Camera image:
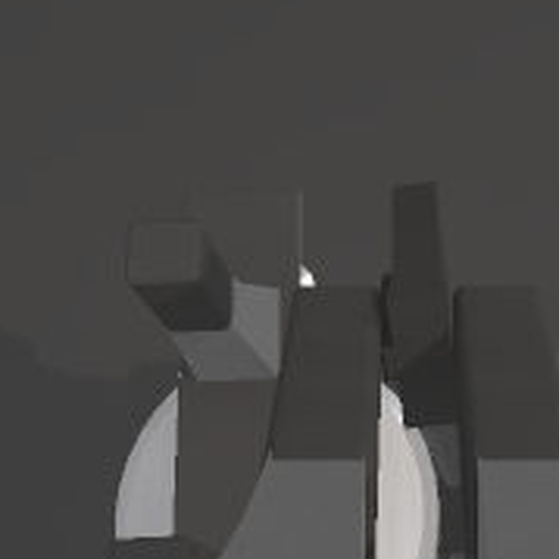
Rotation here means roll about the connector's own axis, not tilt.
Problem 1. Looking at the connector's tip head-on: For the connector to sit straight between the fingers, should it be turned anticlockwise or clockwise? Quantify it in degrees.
Anticlockwise, 7 degrees
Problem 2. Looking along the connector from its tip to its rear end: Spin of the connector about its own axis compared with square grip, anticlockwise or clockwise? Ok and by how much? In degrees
Clockwise, 7 degrees
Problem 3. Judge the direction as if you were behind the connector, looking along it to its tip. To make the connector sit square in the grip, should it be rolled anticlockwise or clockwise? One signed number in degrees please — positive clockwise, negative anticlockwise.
+7
